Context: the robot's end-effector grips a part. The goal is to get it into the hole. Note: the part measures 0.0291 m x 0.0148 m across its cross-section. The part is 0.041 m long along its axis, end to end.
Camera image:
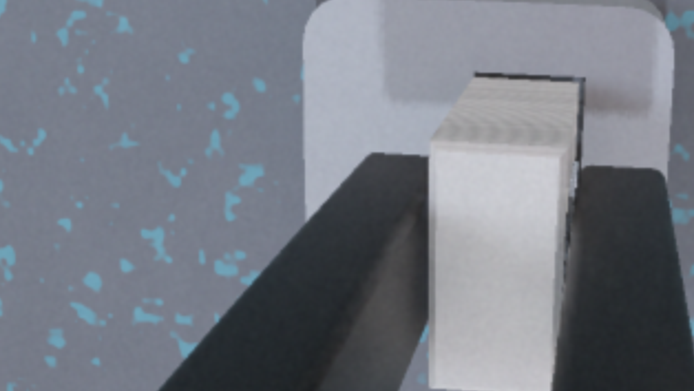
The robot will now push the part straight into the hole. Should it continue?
Yes. It's lined up and straight, so guide it straight in.
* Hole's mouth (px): [526, 177]
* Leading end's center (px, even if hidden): [522, 178]
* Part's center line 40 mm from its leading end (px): [495, 274]
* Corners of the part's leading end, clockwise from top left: [481, 83], [571, 87], [563, 268], [476, 263]
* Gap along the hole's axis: 0.2 mm
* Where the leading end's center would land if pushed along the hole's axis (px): [523, 177]
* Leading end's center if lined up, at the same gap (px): [525, 177]
